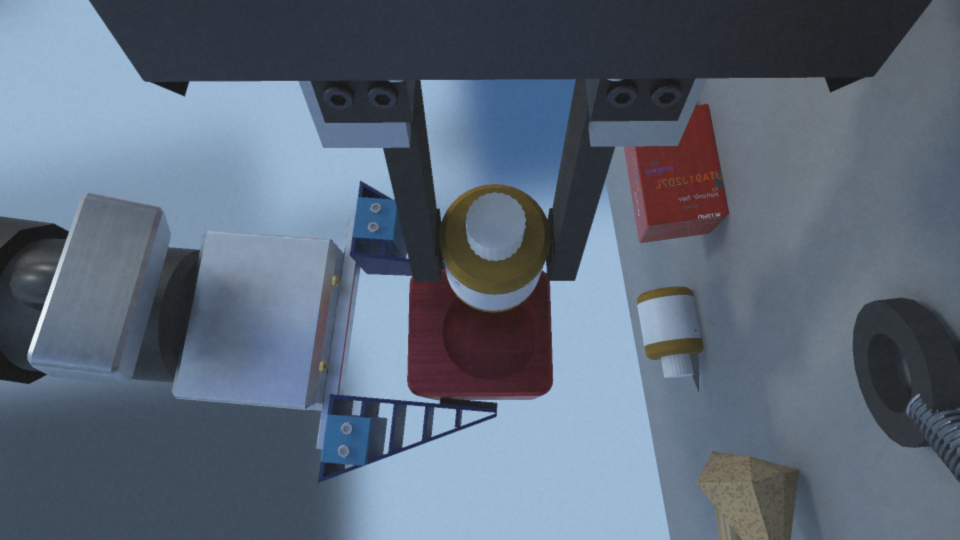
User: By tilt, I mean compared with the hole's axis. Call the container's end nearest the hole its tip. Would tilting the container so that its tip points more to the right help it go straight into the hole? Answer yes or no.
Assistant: yes
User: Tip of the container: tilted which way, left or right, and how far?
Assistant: 2° to the left
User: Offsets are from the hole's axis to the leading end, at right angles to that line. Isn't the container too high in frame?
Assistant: Yes
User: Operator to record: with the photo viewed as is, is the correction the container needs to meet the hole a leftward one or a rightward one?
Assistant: Leftward
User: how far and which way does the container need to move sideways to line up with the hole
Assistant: 1.2 mm left
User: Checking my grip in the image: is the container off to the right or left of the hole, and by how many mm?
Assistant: Right, 1.2 mm
